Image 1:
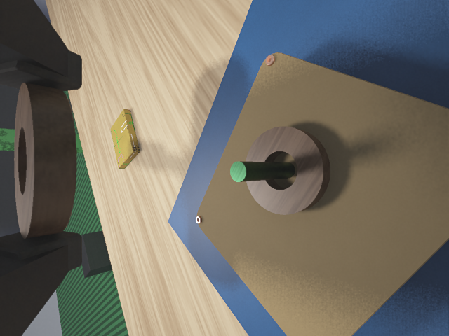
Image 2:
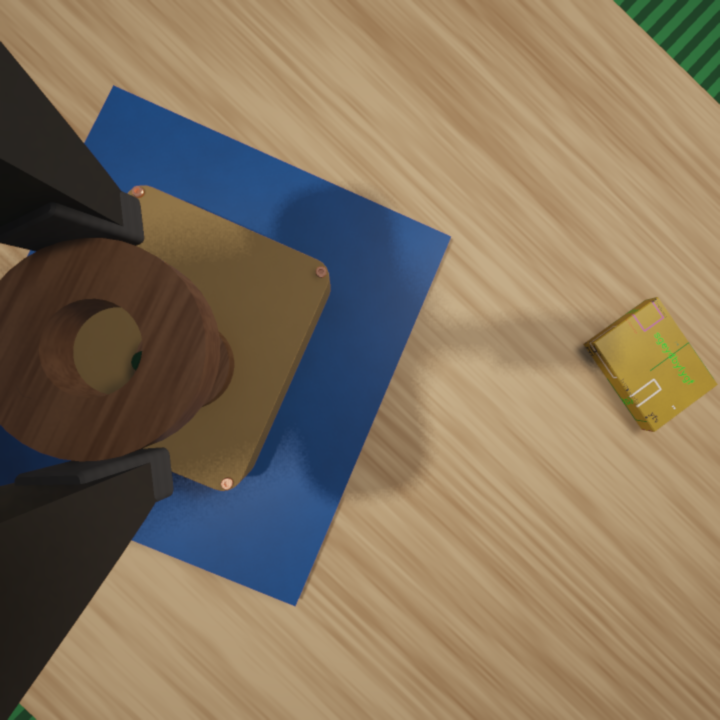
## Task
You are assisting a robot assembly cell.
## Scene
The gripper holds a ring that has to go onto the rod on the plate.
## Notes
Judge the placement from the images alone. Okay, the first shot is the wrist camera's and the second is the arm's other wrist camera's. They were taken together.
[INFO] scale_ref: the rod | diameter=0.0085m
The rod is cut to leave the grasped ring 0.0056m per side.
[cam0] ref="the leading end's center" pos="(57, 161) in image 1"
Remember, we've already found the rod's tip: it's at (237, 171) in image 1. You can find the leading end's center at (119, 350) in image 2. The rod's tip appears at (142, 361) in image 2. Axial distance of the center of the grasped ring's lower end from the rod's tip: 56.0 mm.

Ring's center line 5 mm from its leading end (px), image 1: (37, 161)
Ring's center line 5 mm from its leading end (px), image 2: (103, 349)
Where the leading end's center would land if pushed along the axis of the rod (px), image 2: (214, 361)
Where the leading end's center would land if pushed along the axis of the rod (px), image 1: (196, 162)
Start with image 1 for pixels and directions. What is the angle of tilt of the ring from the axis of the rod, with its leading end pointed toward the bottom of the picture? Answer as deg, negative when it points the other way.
0
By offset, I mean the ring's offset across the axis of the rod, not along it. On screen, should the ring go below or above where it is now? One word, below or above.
below
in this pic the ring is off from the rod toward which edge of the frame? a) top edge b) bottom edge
a
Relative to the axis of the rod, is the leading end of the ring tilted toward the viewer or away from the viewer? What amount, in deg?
0°
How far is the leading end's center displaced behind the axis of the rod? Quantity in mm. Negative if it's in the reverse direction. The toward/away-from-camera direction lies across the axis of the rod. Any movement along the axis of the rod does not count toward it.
27
